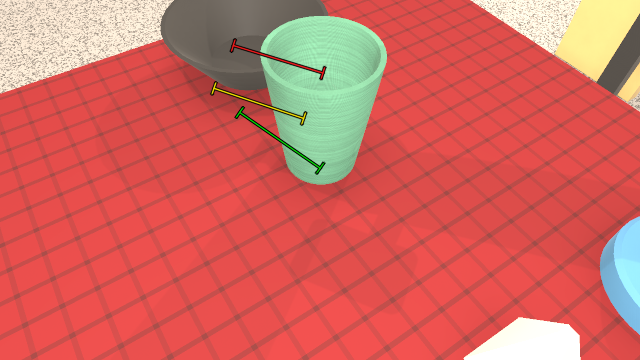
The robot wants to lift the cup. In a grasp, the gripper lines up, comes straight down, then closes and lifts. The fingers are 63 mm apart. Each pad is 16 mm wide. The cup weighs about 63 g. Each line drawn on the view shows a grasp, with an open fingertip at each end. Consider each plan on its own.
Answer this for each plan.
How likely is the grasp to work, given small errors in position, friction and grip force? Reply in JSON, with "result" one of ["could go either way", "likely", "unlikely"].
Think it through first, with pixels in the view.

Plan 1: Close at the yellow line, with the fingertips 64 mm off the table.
Open fingertips: (213, 88) and (303, 118)
Way in: a finger hits the cup at (297, 87).
Answer: {"result": "unlikely"}

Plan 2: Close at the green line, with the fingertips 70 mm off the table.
Open fingertips: (239, 112) and (320, 168)
Way in: clear.
Between the pads: nothing. They close 7 mm to the side of it.
Answer: {"result": "unlikely"}
